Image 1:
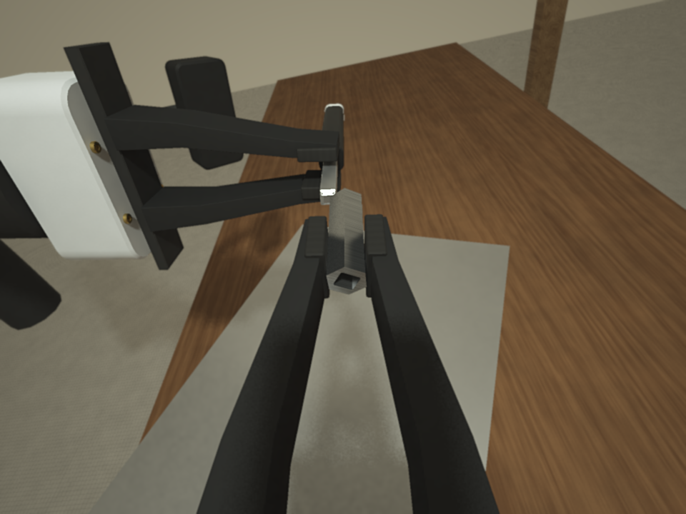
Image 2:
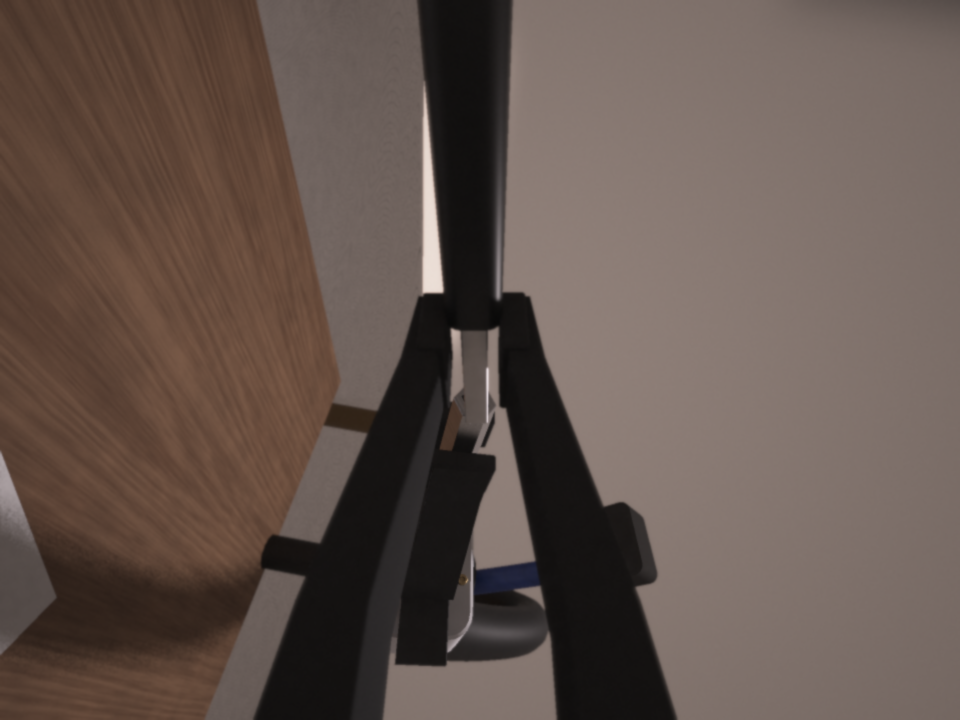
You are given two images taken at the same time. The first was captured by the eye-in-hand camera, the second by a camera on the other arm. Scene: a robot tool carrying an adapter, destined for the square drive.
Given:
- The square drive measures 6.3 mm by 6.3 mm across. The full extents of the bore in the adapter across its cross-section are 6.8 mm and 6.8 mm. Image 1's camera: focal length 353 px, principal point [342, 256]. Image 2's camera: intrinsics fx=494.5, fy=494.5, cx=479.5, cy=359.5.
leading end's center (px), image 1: [346, 202]
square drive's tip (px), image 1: [328, 198]
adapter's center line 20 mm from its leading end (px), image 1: [346, 238]
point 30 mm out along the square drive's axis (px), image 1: [324, 240]
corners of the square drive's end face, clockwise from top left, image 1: [320, 193], [334, 192], [335, 204], [321, 205]
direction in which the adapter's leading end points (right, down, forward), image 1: [0.00, -0.73, 0.68]
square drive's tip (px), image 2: [476, 416]
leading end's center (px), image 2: [475, 401]
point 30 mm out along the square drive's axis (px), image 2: [477, 464]
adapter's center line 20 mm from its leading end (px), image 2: [464, 434]
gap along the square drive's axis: 2.2 mm
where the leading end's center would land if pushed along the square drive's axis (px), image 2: [475, 397]
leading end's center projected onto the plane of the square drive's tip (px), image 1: [346, 199]
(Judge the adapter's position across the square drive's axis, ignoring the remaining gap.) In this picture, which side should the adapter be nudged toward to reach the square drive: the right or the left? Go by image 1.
It should be nudged toward the left.
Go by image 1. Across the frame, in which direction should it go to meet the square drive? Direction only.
left
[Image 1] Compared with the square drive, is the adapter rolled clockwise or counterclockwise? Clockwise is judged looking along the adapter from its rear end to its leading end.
clockwise
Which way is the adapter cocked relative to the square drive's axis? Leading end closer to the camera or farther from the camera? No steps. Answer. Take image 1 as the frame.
closer
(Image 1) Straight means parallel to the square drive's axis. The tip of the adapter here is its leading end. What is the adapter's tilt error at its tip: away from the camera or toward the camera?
The tip is off by 12° toward the camera.
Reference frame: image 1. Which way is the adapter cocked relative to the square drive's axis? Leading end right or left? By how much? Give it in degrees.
0°
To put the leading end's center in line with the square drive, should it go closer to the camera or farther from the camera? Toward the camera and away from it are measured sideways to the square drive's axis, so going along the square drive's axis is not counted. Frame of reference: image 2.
closer
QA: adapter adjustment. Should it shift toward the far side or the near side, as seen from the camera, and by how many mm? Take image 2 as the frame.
Near side, 7.1 mm
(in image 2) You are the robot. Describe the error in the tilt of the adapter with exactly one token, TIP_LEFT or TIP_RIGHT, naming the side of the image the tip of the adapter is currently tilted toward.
TIP_RIGHT
